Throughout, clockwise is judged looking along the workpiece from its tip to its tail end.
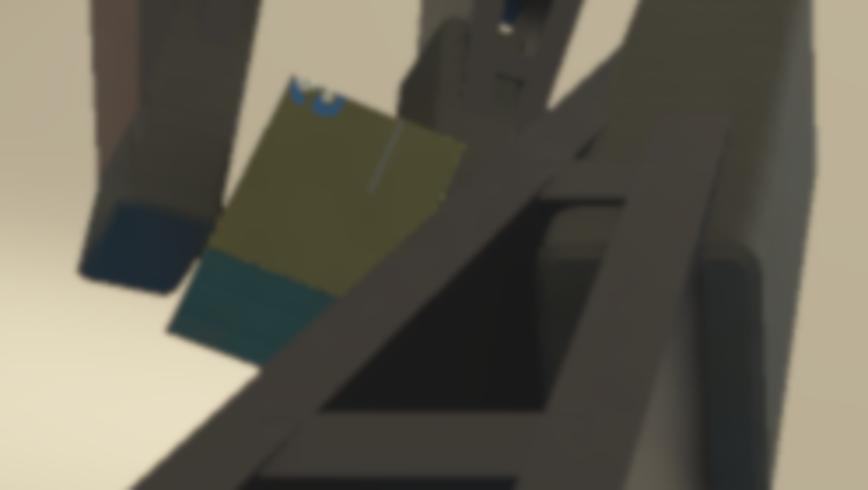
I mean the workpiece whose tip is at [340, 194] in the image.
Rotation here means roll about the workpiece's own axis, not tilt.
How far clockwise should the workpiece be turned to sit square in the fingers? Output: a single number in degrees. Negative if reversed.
-11
